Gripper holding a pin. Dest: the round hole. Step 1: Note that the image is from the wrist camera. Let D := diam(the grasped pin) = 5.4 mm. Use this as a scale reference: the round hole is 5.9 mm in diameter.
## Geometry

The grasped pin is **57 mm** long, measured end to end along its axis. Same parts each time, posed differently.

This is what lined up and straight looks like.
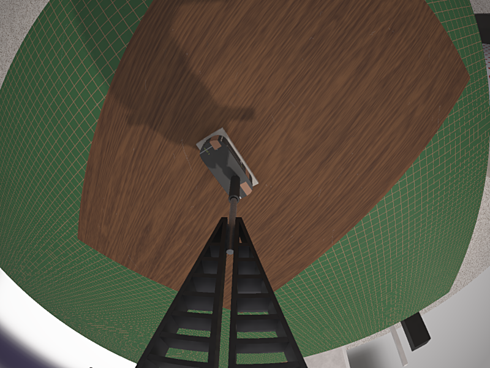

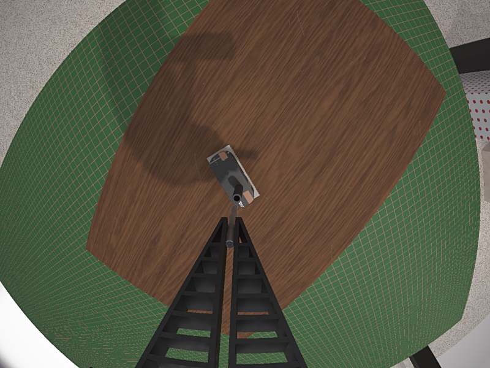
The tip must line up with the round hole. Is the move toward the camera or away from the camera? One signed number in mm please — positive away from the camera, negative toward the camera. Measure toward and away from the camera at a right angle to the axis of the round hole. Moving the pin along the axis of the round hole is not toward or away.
0.1
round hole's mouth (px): x=236, y=198
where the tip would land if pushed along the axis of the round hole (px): x=236, y=198

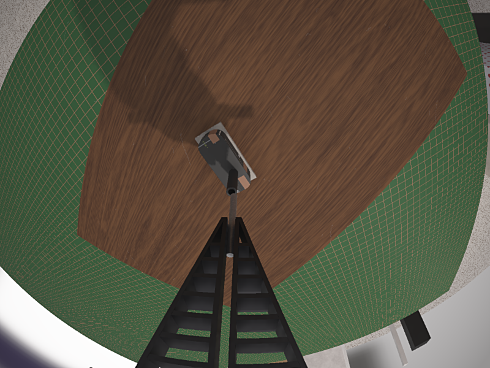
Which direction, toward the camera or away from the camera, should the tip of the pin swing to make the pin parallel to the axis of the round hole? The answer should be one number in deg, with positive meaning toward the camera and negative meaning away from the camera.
-8.3
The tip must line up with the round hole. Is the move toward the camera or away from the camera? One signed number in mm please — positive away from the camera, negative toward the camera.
0.5
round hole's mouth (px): x=231, y=192
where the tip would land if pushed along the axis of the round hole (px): x=234, y=191

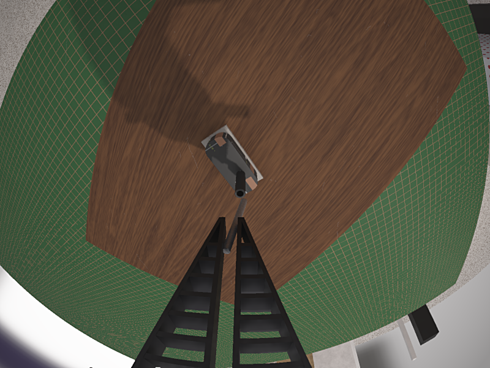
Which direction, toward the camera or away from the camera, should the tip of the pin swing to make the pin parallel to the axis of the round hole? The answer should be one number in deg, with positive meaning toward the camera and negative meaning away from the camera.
0.1
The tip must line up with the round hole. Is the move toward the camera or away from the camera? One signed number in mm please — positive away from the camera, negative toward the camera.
-0.9
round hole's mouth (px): x=240, y=193
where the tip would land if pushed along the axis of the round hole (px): x=244, y=194

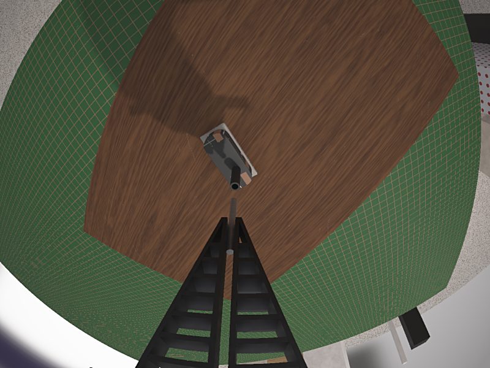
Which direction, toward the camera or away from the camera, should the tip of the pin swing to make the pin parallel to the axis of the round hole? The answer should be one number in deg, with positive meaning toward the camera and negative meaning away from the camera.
0.0
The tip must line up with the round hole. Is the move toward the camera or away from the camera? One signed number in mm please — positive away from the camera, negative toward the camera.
0.1
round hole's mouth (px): x=234, y=186
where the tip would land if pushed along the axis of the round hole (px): x=234, y=186

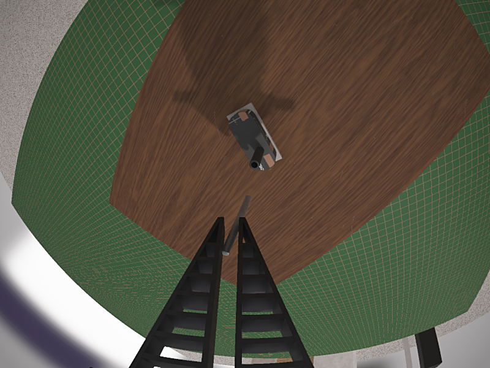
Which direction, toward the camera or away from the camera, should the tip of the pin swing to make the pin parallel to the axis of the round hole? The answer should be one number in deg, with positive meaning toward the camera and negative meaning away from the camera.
-6.1
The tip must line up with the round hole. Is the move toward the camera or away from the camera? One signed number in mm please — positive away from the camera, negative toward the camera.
-14.4
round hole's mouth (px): x=254, y=165
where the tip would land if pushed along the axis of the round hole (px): x=254, y=179

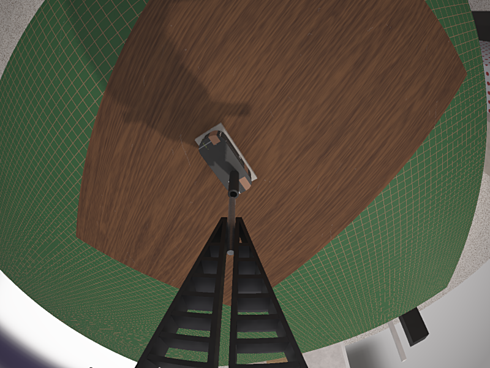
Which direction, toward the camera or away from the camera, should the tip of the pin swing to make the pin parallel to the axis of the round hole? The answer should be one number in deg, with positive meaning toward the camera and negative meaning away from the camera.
-0.8
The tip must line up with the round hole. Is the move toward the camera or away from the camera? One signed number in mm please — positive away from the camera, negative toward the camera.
-2.6
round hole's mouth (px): x=233, y=194
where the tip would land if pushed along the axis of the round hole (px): x=232, y=197

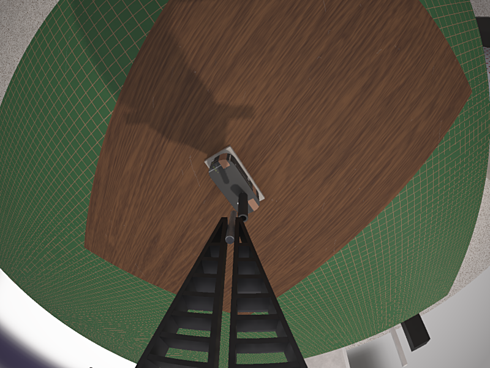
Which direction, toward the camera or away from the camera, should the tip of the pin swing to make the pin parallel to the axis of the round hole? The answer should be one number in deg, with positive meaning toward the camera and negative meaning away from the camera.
21.3
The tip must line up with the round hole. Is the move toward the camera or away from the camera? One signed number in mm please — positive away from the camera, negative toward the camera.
6.1
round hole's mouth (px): x=242, y=218
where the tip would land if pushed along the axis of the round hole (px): x=233, y=212
